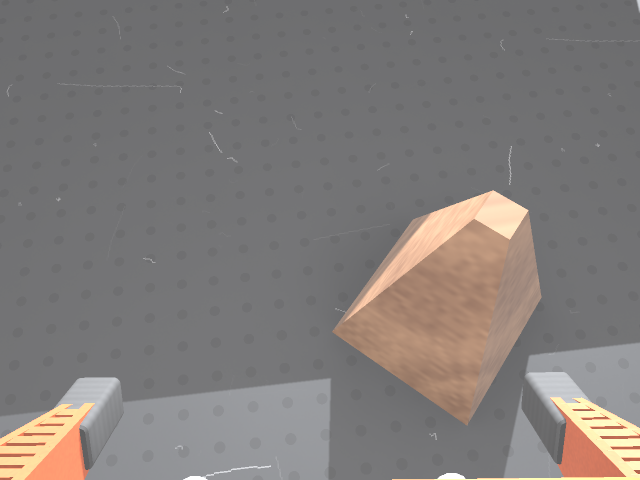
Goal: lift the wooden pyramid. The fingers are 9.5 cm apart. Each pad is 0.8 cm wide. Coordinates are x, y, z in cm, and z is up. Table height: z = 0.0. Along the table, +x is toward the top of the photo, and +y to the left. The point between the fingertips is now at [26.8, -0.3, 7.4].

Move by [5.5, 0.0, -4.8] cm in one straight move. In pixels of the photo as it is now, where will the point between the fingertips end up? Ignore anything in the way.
[323, 258]

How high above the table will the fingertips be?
2.6 cm

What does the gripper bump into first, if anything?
The wooden pyramid
